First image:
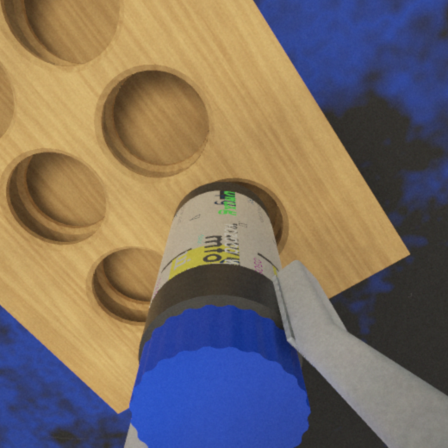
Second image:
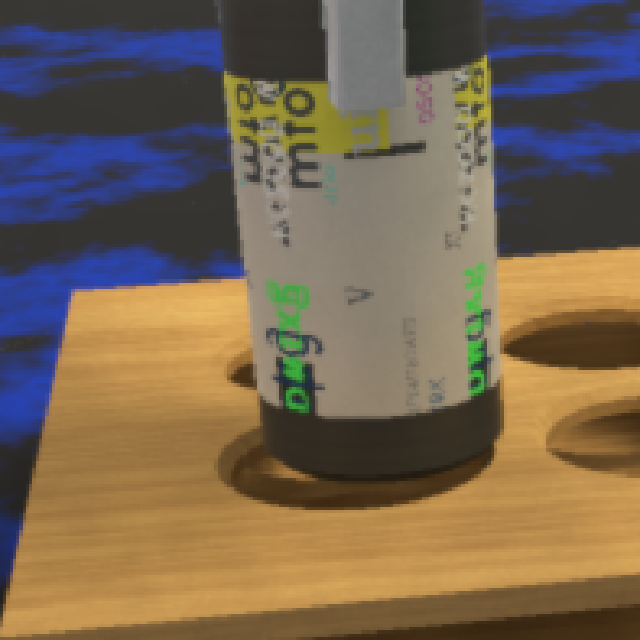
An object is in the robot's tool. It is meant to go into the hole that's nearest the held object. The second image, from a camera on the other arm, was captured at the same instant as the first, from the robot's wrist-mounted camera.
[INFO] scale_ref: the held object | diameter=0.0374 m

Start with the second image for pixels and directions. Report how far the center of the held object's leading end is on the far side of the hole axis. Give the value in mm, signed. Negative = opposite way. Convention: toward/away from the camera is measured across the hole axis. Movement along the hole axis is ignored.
3
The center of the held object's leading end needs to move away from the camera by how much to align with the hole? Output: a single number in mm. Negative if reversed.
-3
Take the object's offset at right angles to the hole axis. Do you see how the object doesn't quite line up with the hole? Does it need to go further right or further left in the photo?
It needs to go further left.
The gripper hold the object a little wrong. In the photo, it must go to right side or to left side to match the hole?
Left side
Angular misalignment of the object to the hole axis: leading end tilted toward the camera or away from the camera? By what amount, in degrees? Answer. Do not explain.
1.0° toward
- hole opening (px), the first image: (233, 230)
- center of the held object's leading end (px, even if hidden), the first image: (221, 225)
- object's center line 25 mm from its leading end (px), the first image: (221, 258)
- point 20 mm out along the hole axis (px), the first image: (235, 255)
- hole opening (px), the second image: (355, 454)
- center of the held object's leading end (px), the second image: (384, 442)
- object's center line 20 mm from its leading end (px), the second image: (375, 318)
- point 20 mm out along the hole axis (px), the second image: (346, 329)
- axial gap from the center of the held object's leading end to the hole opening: 0 mm
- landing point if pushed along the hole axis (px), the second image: (384, 445)
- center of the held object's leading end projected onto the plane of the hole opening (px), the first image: (221, 224)
